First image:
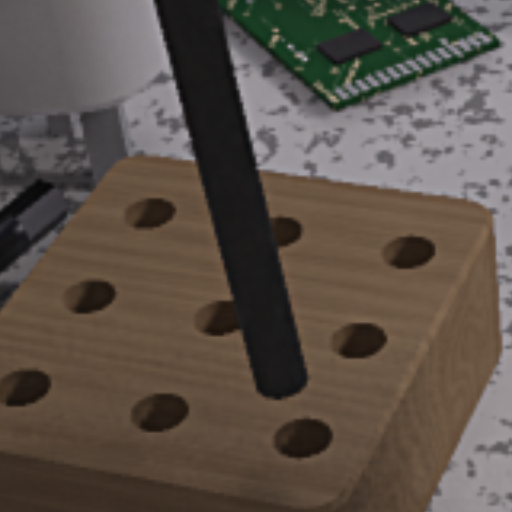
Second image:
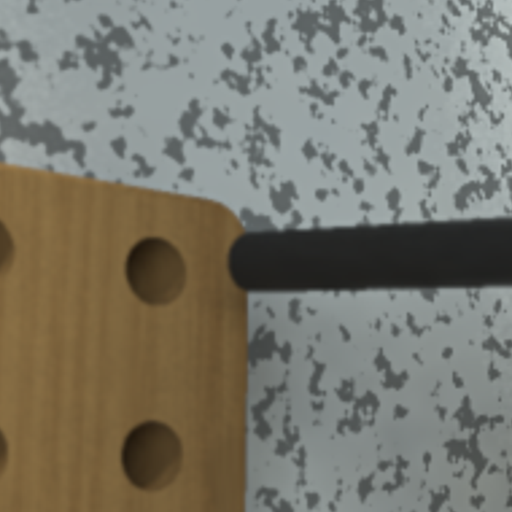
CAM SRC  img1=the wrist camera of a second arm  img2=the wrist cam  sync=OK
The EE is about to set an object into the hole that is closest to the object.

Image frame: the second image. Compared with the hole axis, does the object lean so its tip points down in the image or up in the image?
Up
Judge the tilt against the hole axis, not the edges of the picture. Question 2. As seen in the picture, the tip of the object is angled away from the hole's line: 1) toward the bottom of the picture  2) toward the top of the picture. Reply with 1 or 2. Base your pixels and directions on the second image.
2
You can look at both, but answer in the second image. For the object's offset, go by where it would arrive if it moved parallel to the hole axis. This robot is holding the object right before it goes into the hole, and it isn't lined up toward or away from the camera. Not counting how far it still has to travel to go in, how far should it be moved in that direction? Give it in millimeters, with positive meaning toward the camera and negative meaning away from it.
+3.0 mm
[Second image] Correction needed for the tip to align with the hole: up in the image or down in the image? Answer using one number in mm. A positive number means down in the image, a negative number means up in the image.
-0.6
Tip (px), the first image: (282, 384)
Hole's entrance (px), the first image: (302, 438)
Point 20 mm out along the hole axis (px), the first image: (281, 306)
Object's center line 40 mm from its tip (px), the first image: (205, 79)
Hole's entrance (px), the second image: (156, 271)
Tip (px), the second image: (250, 262)
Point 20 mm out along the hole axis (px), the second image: (285, 250)
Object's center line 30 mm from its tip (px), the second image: (467, 253)
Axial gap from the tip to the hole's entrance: 11.1 mm
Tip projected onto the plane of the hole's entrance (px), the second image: (182, 273)
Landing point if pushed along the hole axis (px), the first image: (294, 455)
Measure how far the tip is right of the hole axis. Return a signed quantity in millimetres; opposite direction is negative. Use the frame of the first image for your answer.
-1.3
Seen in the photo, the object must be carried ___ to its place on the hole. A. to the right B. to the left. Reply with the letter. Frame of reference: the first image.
A
